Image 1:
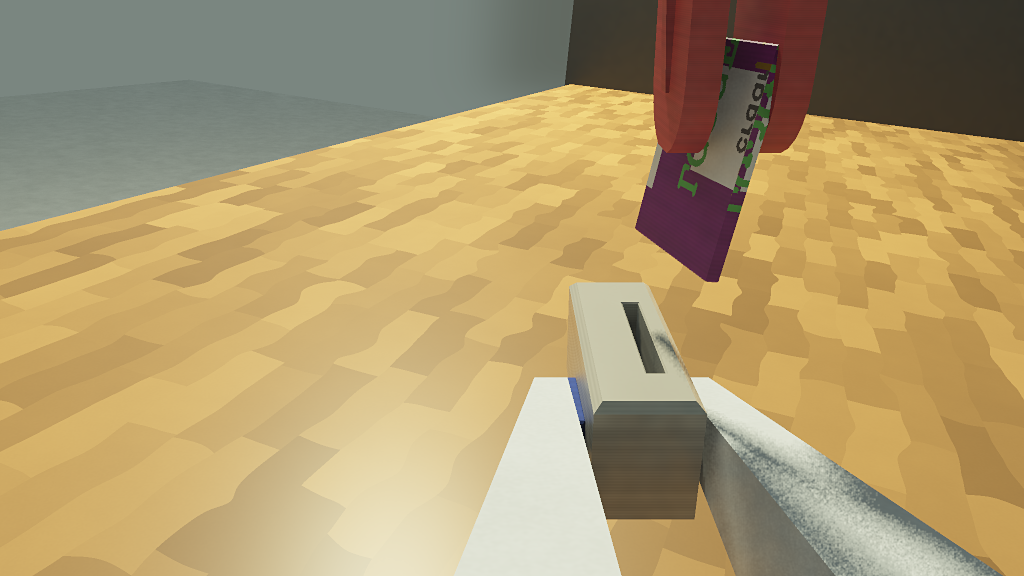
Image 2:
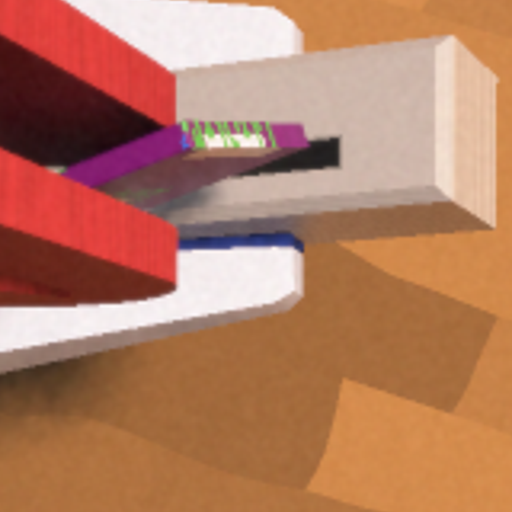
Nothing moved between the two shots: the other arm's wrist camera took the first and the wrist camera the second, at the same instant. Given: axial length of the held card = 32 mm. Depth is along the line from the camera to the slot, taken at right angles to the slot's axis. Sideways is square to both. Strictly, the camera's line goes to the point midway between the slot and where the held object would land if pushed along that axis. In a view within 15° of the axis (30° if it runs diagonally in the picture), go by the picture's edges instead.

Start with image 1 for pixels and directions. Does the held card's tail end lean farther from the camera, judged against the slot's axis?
yes
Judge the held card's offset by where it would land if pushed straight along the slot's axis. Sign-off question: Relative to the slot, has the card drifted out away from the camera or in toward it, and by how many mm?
Out away from the camera, 3 mm
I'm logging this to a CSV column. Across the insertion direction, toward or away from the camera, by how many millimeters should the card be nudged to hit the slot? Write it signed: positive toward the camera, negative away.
3
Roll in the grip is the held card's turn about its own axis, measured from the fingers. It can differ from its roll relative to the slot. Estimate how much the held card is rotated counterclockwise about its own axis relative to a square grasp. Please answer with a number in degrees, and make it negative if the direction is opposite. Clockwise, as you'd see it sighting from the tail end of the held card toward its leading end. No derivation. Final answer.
+15
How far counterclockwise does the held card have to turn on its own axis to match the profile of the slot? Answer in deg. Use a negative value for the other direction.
-15
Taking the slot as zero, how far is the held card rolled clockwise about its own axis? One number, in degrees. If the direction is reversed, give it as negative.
-15
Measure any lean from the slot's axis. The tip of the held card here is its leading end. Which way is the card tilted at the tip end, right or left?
Left
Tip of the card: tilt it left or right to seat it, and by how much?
Right by 10°
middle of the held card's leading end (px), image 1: (672, 253)
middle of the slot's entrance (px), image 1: (641, 334)
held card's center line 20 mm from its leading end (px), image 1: (709, 124)
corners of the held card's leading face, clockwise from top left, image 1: (634, 229), (645, 230), (717, 283), (705, 282)
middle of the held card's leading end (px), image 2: (183, 182)
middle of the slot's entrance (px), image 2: (214, 164)
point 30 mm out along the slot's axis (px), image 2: (83, 98)
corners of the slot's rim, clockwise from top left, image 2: (98, 161), (337, 136), (337, 166), (98, 190)
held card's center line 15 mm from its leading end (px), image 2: (125, 186)
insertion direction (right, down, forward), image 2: [0.43, -0.04, 0.90]
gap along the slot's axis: 13 mm
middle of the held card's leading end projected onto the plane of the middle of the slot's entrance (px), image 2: (234, 205)
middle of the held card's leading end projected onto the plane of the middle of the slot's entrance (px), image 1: (665, 328)
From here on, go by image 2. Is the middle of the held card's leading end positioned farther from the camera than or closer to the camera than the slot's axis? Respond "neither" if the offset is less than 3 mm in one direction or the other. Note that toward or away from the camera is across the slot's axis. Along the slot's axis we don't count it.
closer
